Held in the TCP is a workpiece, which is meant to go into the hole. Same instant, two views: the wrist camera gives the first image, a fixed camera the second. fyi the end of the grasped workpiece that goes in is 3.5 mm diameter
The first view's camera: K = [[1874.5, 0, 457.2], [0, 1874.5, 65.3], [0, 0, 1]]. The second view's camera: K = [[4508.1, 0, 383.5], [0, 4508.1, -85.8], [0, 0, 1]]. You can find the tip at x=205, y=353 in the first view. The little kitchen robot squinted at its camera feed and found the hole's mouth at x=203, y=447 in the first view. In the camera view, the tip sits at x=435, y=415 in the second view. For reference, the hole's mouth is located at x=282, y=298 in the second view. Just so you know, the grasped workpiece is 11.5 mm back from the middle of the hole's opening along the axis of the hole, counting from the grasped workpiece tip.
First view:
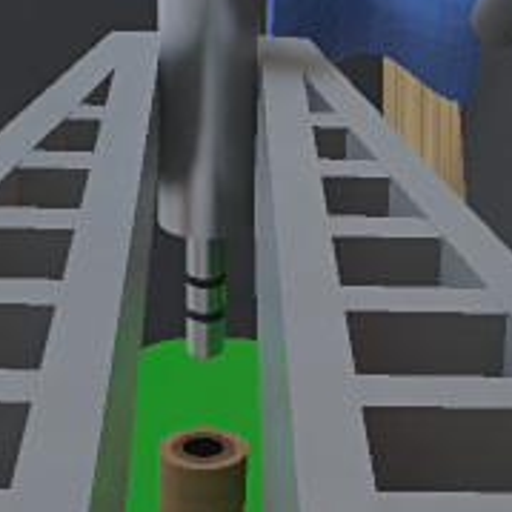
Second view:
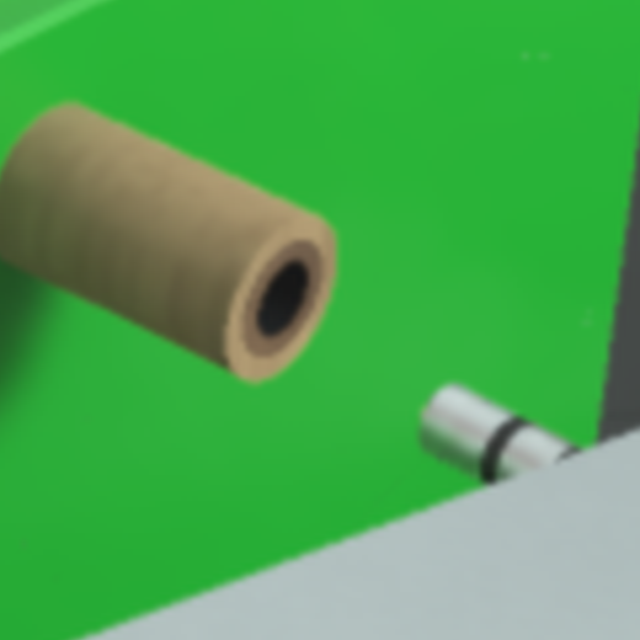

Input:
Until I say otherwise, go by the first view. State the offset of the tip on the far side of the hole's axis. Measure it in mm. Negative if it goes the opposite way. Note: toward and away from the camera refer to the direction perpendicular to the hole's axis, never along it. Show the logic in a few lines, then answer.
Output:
The first view: tip at x=205, y=353, hole at x=203, y=447
The second view: tip at x=435, y=415, hole at x=282, y=298
Let g be the gap along the axis, d the offset away from the first view's camera, and s the offset to the right in the first view
s ≈ -0.1 mm
In the first view it looks 8.6 mm out along the axis: 0.88 g + 0.47 d = 8.6
In the second view it looks 1.8 mm across the axis (down is positive): -0.59 d + 0.81 s = 1.8
Solving: g = 11.5 mm, d = -3.2 mm
Answer: -3.2
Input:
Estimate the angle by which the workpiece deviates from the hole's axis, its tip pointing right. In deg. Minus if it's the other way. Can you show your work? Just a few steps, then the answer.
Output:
Tip at x=205, y=353
30 mm back along its center line: x=208, y=53
If it were straight, that would be at x=217, y=44
The difference has a component of 8.0 px left
At about 11.42 px/mm, that's 8.0 / 11.42 = 0.7 mm
Its rear end leans asin(0.7 / 30) = 1° that way, so its tip points right
Answer: 1
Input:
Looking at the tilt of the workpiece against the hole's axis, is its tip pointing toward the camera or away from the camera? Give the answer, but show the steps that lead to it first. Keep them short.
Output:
Tip at x=205, y=353
30 mm back along its center line: x=208, y=53
If it were straight, that would be at x=217, y=44
The difference has a component of 7.5 px toward the camera
At about 3.15 px/mm, that's 7.5 / 3.15 = 2.4 mm
Its rear end leans asin(2.4 / 30) = 5° that way, so its tip points away from the camera
Answer: Away
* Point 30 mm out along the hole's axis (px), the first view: x=214, y=154
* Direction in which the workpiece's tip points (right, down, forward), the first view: [-0.06, 0.93, 0.36]
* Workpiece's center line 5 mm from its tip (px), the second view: x=517, y=458
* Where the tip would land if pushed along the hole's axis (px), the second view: x=240, y=320
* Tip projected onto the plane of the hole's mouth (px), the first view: x=201, y=463
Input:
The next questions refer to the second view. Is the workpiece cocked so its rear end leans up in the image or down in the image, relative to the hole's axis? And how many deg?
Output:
Down, 2°
